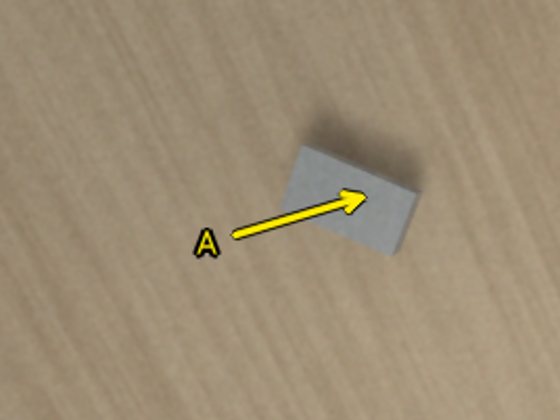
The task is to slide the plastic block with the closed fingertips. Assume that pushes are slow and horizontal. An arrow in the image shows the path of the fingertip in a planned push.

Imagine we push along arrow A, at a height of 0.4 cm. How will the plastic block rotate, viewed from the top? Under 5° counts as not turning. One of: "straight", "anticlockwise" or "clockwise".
clockwise
